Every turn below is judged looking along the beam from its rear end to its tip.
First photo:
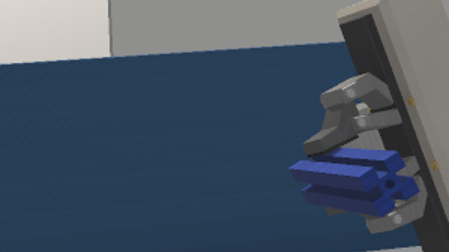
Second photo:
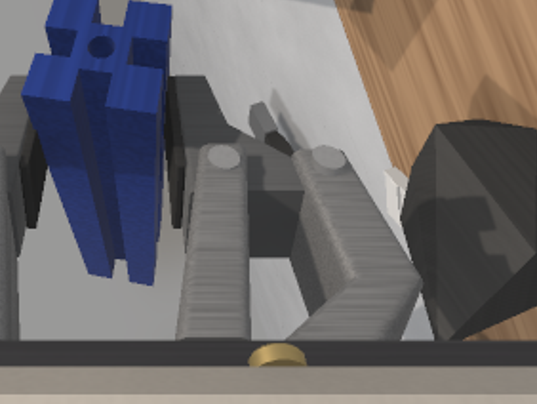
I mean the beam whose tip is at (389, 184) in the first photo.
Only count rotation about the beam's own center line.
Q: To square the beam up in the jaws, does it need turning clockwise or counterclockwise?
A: Counterclockwise
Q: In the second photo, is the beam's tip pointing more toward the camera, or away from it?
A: Away
